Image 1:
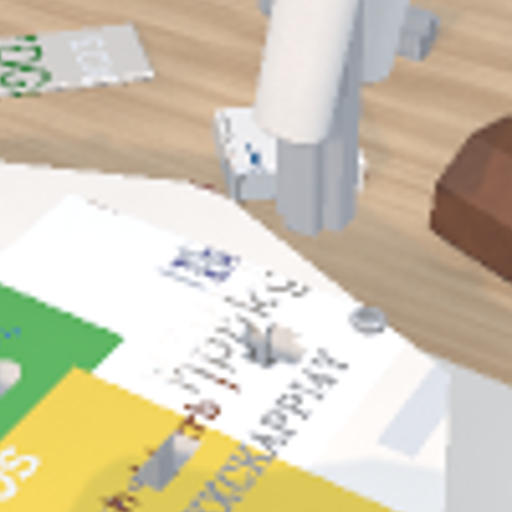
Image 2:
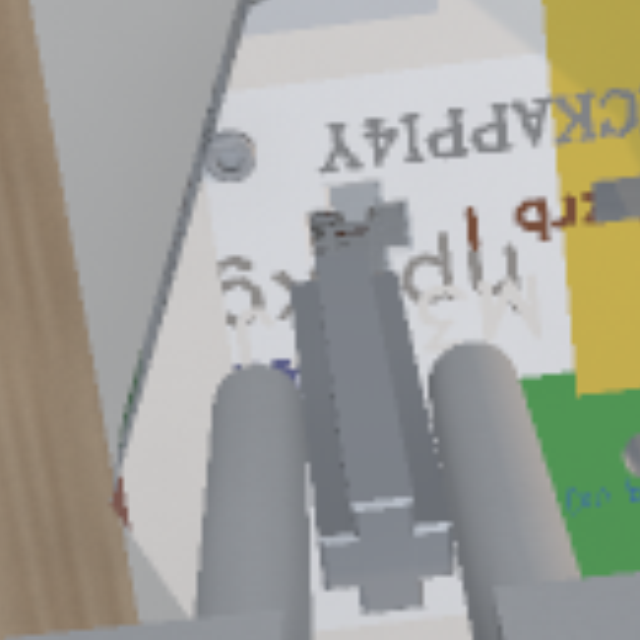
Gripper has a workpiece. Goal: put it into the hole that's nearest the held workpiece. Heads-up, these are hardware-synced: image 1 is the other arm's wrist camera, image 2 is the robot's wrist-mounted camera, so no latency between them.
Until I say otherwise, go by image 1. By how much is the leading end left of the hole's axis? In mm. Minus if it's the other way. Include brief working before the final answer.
Leading end at [316, 216], hole at [271, 342]
Gap along the axis ≈ 28.0 mm
Pushed straight in, it lands at [301, 344]
Its miss has a component of 29.2 px right
Scale that way ≈ 5.77 px/mm
Offset = 29.2 / 5.77 = 5.1 mm
Answer: -5.1
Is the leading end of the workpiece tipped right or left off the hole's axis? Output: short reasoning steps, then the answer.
Leading end at [316, 216]
10 mm back along its center line: [317, 165]
If it were straight, that would be at [322, 166]
The difference has a component of 5.0 px left
At about 6.39 px/mm, that's 5.0 / 6.39 = 0.8 mm
Its tail end leans asin(0.8 / 10) = 5° that way, so its leading end points right
Answer: right
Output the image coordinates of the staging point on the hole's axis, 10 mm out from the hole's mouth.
[276, 298]
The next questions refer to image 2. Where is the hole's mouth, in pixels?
[358, 231]
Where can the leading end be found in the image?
[344, 297]
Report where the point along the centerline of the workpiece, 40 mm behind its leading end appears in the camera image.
[381, 518]
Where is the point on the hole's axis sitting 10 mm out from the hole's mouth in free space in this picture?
[362, 265]
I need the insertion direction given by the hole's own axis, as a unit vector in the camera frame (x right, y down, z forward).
[-0.02, -0.32, 0.95]
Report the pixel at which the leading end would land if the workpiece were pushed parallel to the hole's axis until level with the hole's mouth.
[334, 199]
